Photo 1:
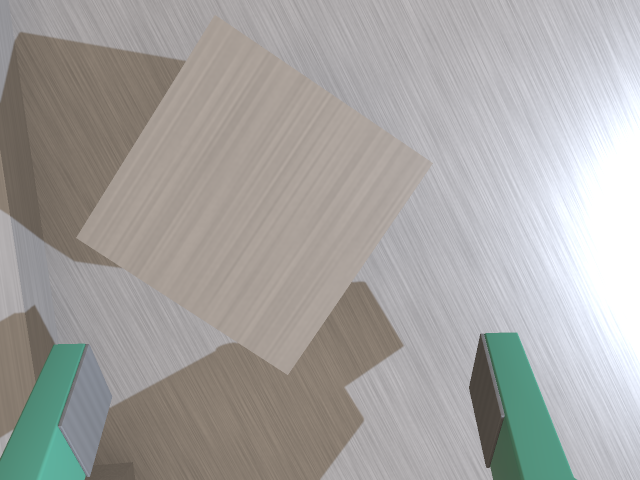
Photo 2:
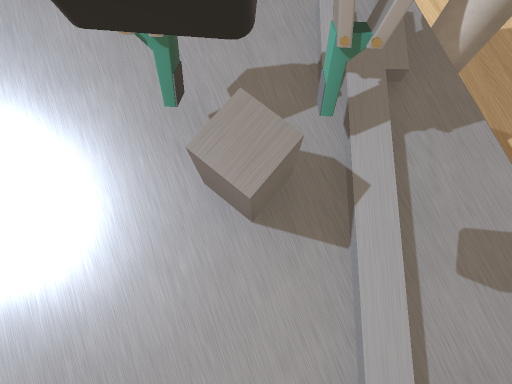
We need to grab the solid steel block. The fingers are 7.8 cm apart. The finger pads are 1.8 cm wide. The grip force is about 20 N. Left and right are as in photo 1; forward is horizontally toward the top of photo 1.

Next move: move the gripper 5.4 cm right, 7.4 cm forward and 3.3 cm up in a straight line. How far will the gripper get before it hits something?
About 2.8 cm
